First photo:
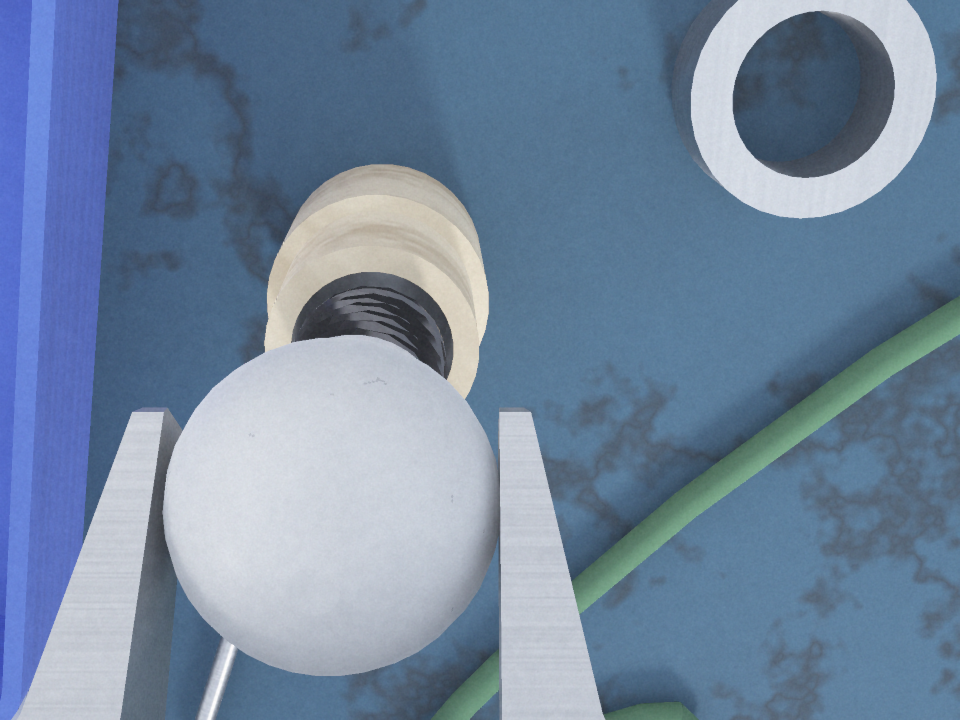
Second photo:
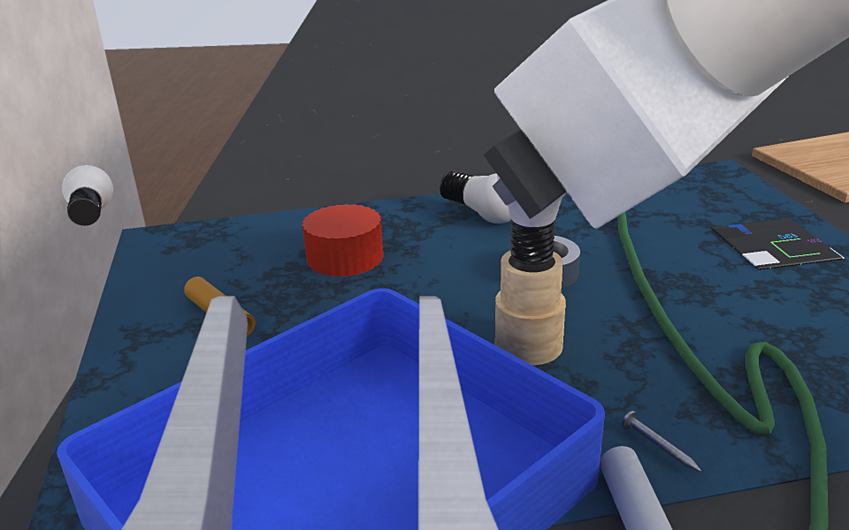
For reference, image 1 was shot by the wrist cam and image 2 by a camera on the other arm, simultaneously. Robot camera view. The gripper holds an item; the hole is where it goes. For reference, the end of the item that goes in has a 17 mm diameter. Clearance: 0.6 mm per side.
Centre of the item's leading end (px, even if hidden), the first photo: (371, 357)
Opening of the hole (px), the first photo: (372, 350)
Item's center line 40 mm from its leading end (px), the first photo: (327, 535)
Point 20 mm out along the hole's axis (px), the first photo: (363, 417)
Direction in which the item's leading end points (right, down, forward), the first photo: [0.00, -0.35, 0.94]
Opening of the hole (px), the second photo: (531, 261)
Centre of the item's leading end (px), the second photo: (531, 254)
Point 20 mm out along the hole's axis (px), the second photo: (533, 214)
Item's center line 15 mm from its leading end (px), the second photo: (532, 220)
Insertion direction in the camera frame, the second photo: [0.03, 0.87, 0.49]
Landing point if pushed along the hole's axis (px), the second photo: (531, 260)
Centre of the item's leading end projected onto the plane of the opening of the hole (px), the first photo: (372, 349)
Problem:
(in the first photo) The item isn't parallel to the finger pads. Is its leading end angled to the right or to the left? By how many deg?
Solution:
0.0°
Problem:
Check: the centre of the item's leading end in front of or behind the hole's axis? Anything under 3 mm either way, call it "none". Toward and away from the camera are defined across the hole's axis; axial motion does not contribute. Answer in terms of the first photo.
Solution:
none
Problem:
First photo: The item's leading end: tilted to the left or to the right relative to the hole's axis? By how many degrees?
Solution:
Right, 2.4°
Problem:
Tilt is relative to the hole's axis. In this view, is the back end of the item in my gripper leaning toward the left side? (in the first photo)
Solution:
Yes
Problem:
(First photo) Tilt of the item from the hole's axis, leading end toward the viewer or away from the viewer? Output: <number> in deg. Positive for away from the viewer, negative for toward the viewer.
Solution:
-1.5
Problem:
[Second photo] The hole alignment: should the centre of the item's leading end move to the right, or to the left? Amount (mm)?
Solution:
Right, 0.1 mm
